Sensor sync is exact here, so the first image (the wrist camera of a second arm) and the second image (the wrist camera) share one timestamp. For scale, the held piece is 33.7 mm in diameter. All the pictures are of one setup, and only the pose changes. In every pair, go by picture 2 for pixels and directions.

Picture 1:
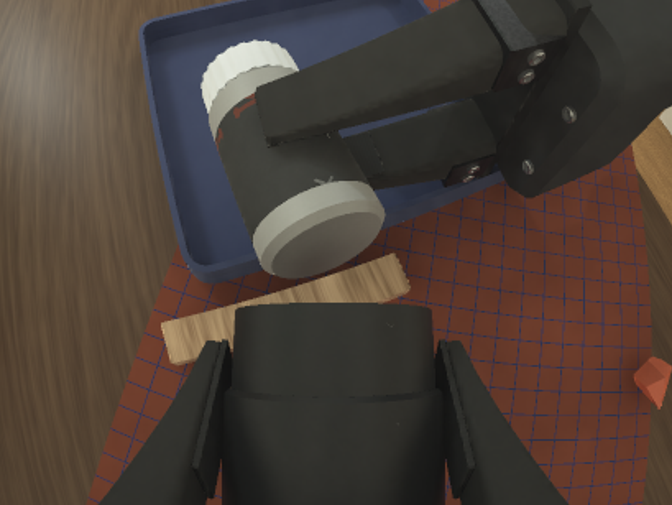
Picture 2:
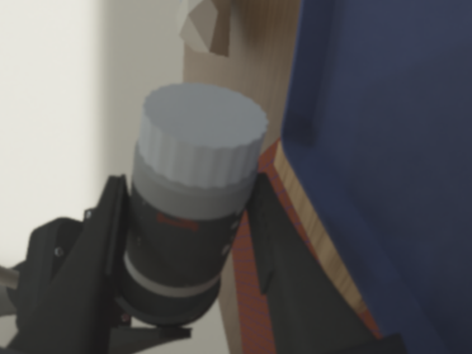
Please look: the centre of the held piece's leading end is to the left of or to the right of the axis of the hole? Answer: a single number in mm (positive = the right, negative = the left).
+5
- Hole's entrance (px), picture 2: [163, 271]
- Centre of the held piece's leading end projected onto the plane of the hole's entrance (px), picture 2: [175, 268]

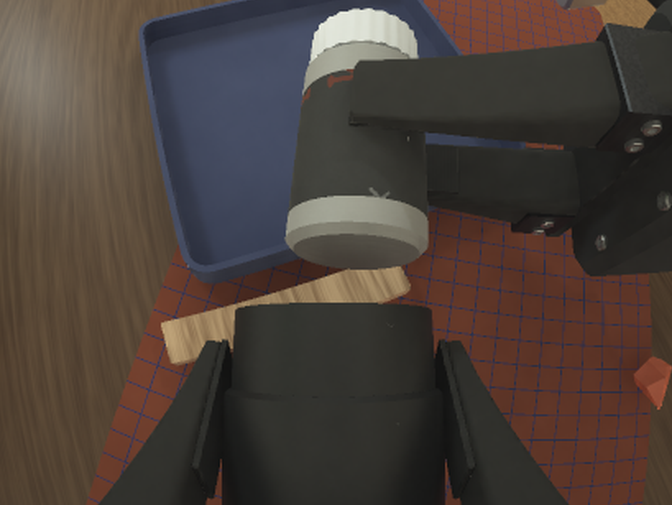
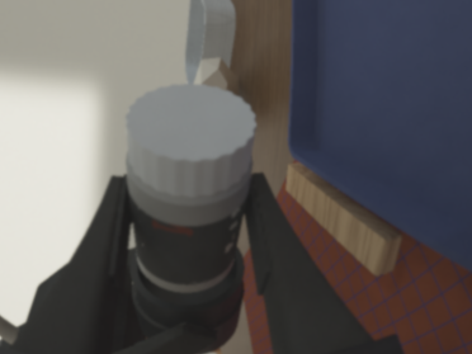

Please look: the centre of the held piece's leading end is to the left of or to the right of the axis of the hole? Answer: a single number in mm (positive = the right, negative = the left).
0
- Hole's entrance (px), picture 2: [187, 265]
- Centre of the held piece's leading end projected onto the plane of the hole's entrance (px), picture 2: [186, 275]

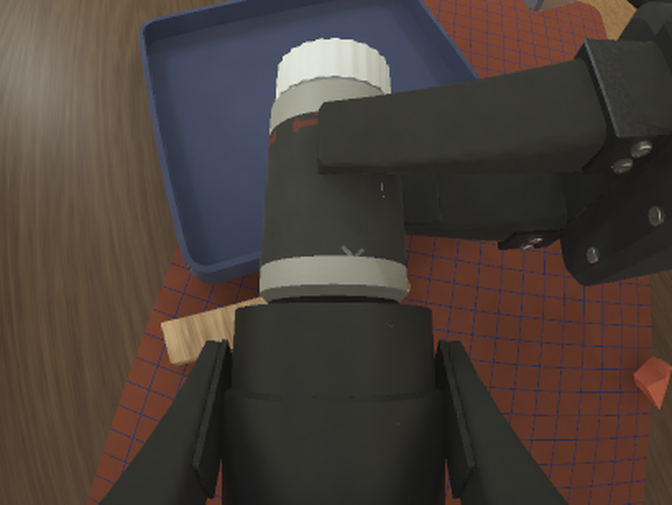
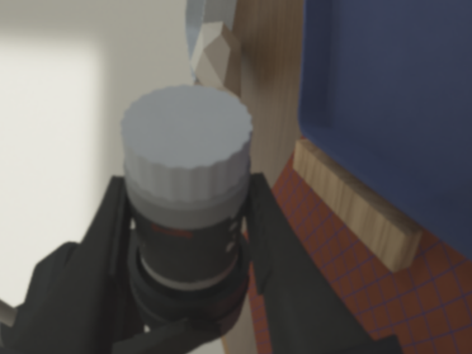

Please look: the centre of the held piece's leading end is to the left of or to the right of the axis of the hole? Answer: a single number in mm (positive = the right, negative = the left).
0
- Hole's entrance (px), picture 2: [189, 255]
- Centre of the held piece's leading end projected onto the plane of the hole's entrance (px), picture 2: [189, 255]

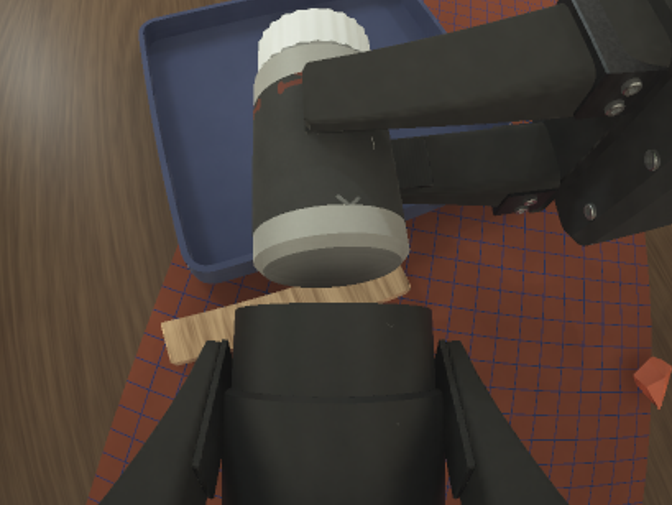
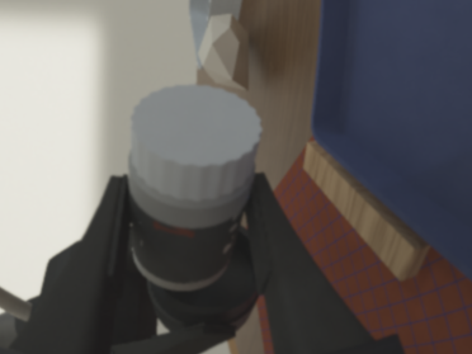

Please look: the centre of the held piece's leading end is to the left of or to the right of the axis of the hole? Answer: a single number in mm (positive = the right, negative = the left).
-9
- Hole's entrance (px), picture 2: [206, 262]
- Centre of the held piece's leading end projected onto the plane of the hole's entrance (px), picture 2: [182, 262]

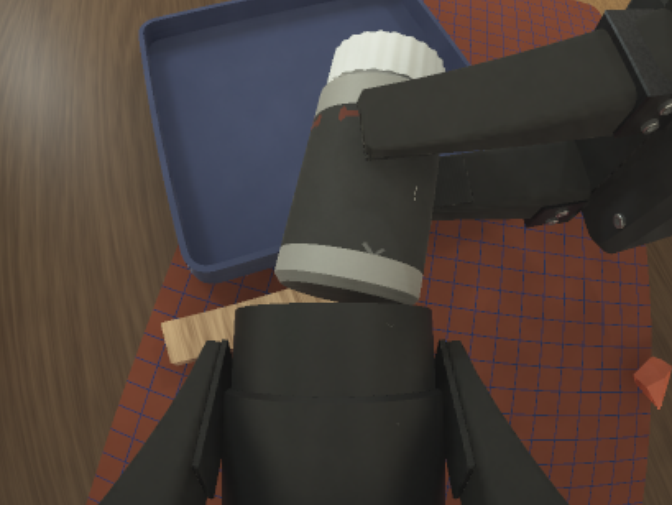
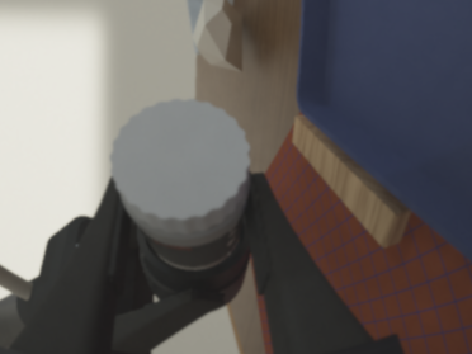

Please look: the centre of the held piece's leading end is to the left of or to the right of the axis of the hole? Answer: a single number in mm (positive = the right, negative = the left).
0
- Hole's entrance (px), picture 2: [194, 228]
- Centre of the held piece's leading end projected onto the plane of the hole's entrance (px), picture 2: [194, 234]
